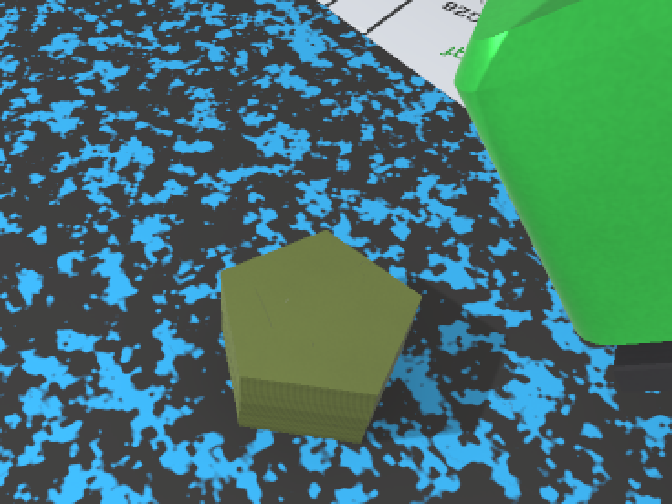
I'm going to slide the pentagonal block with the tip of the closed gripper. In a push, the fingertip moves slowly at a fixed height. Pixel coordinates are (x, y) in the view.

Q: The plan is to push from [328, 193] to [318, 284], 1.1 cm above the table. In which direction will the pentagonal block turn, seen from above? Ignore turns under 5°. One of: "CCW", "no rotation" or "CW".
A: no rotation
